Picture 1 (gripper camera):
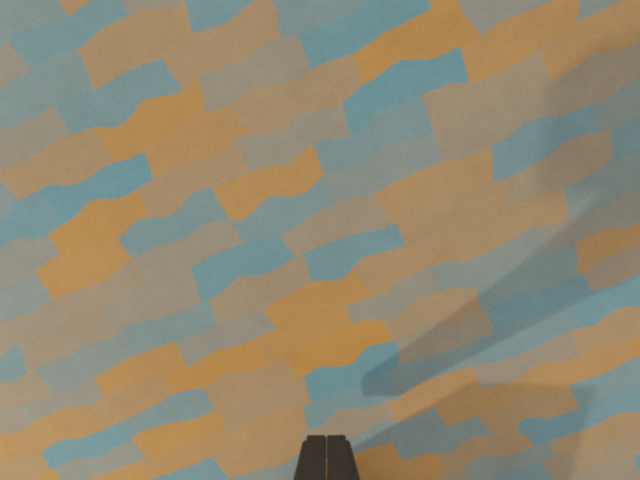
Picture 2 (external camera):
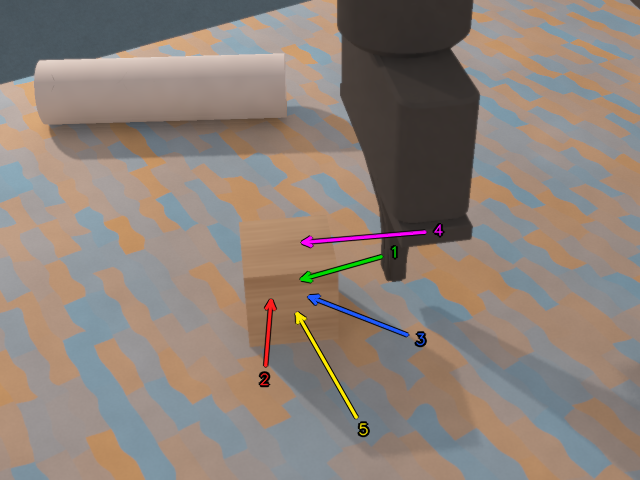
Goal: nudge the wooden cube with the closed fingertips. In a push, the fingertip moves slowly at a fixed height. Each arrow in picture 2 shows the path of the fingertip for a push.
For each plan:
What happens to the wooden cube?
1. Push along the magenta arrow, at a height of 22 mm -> It slides, and turns counterclockwise by about 20° (seen from above).
